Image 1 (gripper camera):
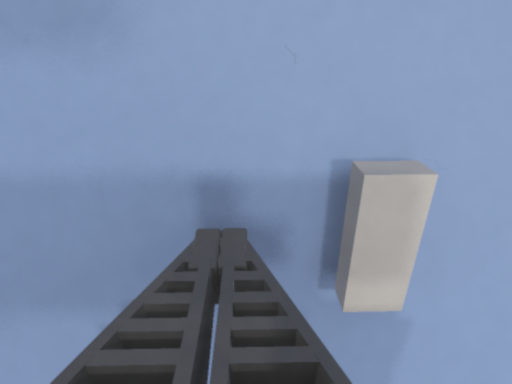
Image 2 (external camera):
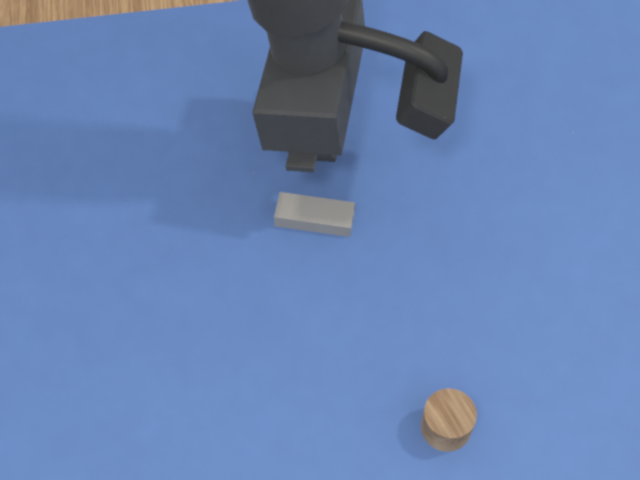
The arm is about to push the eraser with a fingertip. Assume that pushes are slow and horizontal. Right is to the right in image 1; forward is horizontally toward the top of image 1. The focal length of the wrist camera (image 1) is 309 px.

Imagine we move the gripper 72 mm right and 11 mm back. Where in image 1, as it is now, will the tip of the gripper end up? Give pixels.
[415, 268]

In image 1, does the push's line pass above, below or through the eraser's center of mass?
Below it

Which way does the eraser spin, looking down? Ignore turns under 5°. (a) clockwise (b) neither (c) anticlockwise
c
